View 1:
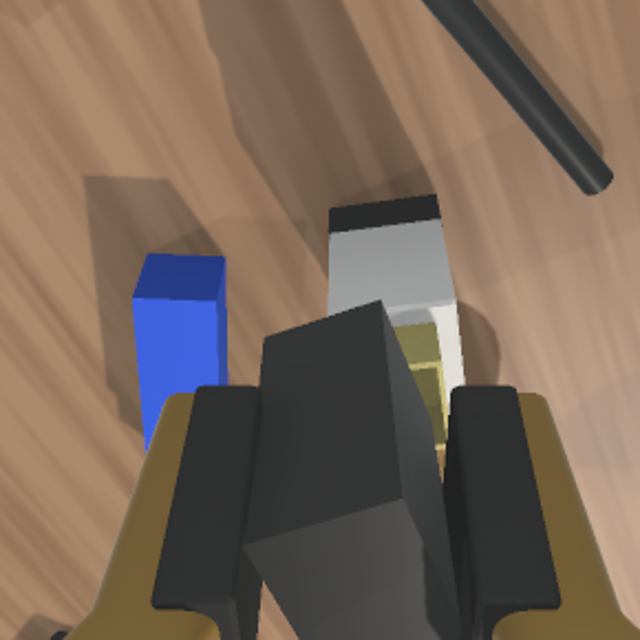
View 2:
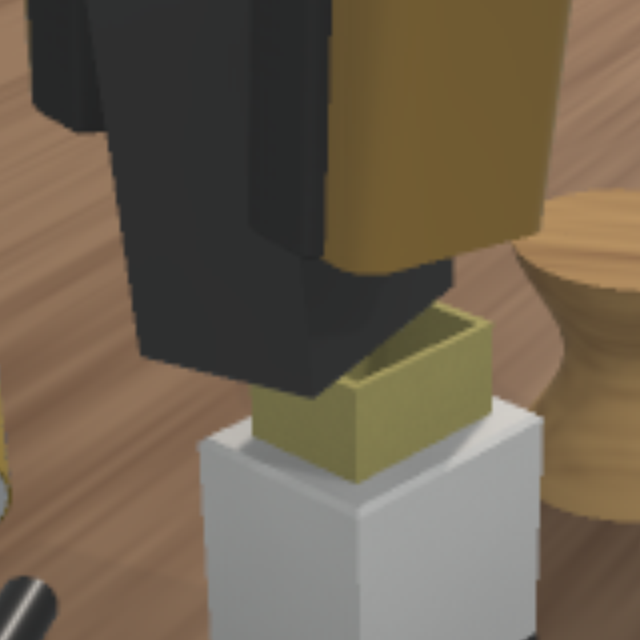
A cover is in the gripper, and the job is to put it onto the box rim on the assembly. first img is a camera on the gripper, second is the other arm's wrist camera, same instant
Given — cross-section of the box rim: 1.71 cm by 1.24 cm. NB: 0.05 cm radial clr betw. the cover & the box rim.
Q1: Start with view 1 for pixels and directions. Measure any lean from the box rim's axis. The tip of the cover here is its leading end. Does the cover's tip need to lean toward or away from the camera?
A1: It needs to lean toward the camera.
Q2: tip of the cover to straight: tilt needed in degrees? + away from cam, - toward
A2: -4°
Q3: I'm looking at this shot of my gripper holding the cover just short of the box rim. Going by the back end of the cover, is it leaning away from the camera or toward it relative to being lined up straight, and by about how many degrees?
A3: Toward the camera, 4°
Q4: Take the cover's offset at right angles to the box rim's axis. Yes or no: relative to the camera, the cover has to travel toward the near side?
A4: No
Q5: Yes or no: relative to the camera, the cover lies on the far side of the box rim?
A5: No
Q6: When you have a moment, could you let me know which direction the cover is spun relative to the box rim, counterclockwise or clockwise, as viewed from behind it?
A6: Counterclockwise
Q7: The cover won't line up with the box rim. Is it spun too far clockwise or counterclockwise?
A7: It's spun 12° too far counterclockwise.
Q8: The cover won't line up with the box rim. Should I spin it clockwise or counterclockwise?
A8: Spin it 12° clockwise.
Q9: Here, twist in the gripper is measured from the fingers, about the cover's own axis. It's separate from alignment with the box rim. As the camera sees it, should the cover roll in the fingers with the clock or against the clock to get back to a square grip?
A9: with the clock
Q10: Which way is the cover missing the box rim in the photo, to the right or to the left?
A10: It's missing it to the left.
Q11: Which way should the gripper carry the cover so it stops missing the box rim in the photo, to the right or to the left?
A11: It should carry it to the right.
